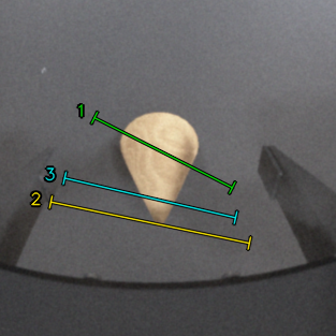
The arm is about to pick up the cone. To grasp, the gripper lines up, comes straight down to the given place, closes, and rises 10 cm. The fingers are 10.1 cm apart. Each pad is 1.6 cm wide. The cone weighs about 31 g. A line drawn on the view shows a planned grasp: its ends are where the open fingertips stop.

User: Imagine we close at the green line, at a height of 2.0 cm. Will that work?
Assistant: Yes.
